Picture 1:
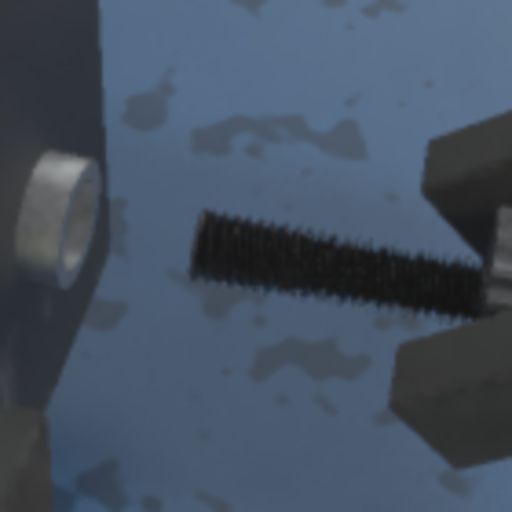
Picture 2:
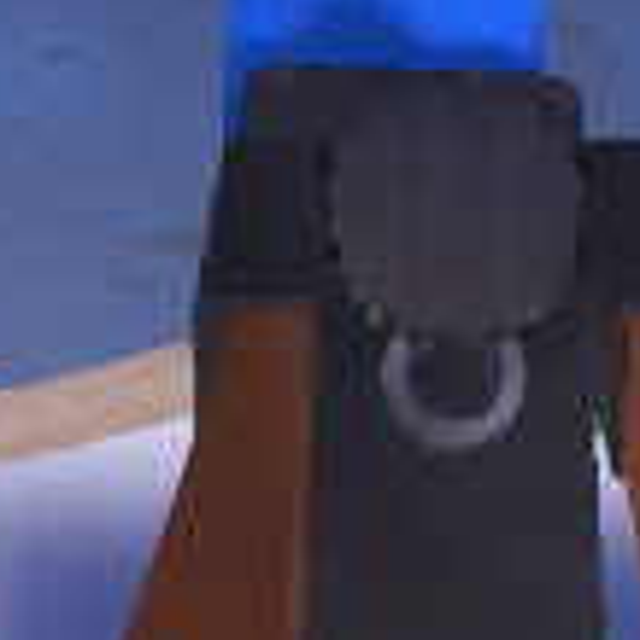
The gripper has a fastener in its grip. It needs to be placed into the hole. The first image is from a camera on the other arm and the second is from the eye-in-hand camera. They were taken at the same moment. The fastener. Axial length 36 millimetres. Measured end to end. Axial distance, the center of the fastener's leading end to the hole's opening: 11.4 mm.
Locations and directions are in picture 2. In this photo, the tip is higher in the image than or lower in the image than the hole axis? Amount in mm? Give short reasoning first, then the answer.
Tip at (428, 306), hole at (455, 371)
Gap along the axis ≈ 11.4 mm
Pushed straight in, it lands at (415, 330)
Its miss has a component of 40.3 px up in the image
Scale that way ≈ 10.55 px/mm
Offset = 40.3 / 10.55 = 3.8 mm
Answer: higher, 3.8 mm
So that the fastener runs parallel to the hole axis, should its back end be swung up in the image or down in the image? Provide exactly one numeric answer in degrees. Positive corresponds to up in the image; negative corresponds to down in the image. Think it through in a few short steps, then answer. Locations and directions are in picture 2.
Tip at (428, 306)
30 mm back along its center line: (450, 224)
If it were straight, that would be at (474, 225)
The difference has a component of 1.0 px up in the image
At about 12.95 px/mm, that's 1.0 / 12.95 = 0.1 mm
Its back end leans asin(0.1 / 30) = 0° that way
Answer: 0
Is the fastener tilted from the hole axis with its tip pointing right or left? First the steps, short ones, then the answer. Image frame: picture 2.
Tip at (428, 306)
30 mm back along its center line: (450, 224)
If it were straight, that would be at (474, 225)
The difference has a component of 24.3 px left
At about 13.16 px/mm, that's 24.3 / 13.16 = 1.8 mm
Its back end leans asin(1.8 / 30) = 3° that way, so its tip points right
Answer: right
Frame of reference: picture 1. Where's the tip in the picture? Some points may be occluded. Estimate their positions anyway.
(196, 244)
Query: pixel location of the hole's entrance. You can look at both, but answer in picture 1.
(79, 224)
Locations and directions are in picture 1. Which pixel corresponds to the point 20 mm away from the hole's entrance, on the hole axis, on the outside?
(269, 269)
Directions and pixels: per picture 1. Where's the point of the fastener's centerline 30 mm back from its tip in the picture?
(483, 295)
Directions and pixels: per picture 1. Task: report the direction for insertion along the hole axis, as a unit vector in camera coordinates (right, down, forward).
[-0.97, -0.22, 0.14]
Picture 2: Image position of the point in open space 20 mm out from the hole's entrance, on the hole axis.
(485, 331)
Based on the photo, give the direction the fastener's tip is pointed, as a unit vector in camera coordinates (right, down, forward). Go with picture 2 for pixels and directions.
[0.01, 0.42, 0.91]
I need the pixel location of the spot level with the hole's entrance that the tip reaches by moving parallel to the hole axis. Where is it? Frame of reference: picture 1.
(92, 219)
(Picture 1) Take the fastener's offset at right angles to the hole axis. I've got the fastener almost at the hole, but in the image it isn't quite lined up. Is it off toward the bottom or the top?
top
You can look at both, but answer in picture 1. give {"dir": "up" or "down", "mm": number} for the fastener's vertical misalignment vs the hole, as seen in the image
{"dir": "up", "mm": 0.8}
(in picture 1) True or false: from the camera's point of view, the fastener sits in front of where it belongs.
False
